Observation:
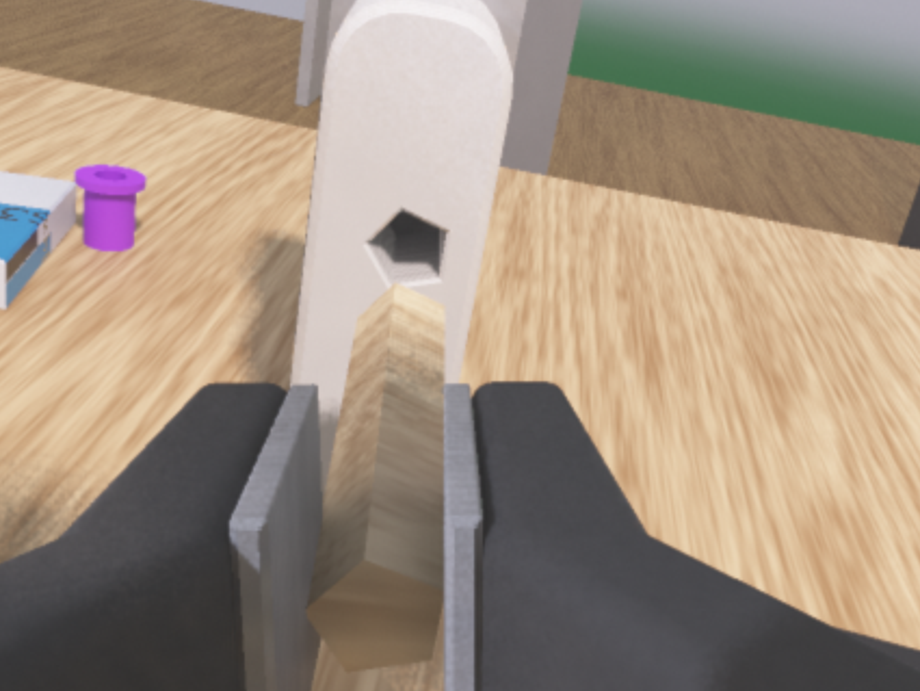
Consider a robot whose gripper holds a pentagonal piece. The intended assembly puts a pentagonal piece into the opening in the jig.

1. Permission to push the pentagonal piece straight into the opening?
Yes. It's lined up and straight, so push it straight in.
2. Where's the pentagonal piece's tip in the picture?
(403, 324)
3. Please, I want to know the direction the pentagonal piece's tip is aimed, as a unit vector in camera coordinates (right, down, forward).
[-0.06, -0.43, 0.90]
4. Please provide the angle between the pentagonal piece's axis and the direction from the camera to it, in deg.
24
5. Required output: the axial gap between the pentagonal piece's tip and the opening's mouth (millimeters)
24.8
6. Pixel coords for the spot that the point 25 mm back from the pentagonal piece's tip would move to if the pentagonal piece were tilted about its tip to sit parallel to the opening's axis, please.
(395, 431)
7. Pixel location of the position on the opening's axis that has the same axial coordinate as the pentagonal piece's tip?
(403, 323)
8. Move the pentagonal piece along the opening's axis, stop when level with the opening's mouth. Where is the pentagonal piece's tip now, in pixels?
(408, 251)
